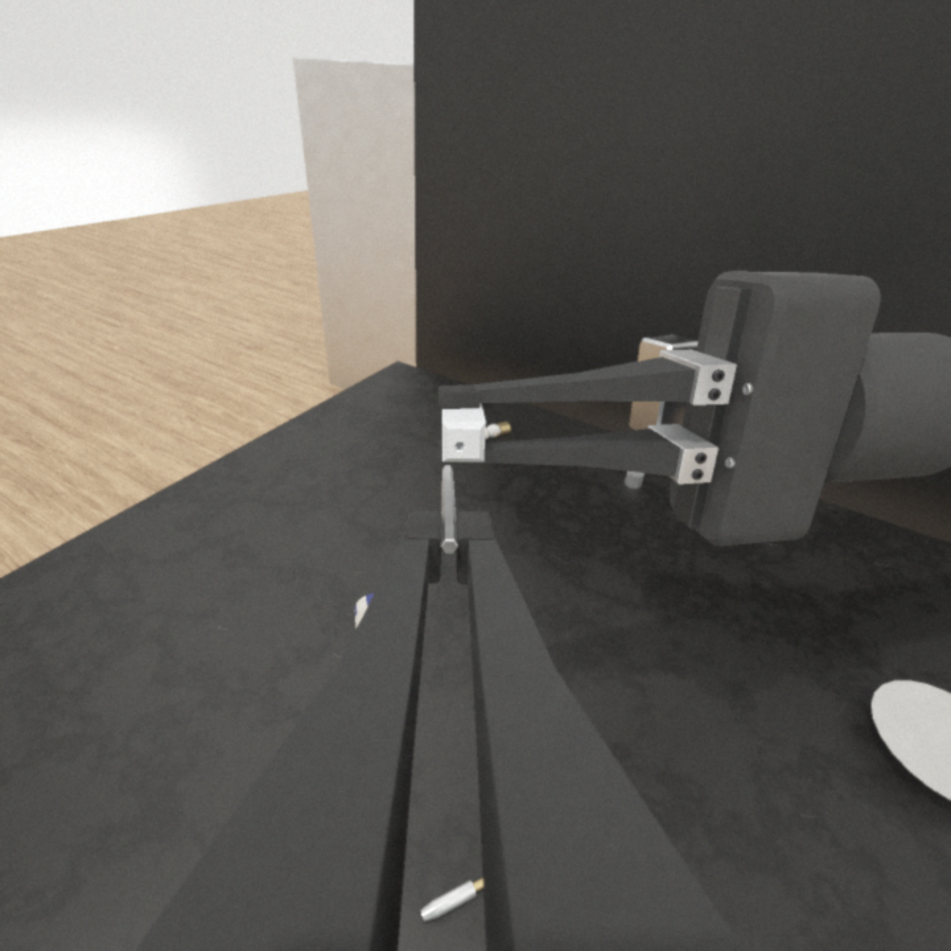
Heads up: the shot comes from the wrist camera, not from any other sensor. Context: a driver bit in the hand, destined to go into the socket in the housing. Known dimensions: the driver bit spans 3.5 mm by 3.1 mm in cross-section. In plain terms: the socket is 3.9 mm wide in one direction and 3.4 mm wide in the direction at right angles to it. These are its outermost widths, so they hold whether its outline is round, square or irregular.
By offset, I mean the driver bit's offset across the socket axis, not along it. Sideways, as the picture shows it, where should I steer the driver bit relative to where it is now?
Further right
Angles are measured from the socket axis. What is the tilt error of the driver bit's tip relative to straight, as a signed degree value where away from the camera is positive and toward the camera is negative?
+12°
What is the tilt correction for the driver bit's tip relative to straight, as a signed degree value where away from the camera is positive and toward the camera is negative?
-12°
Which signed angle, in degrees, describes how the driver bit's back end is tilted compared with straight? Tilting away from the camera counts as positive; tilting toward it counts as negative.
-12°
